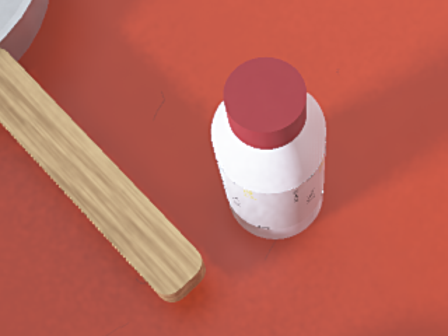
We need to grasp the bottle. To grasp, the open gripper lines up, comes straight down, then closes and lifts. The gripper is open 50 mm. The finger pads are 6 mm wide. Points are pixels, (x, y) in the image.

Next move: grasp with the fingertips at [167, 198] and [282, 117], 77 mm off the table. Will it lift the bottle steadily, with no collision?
No
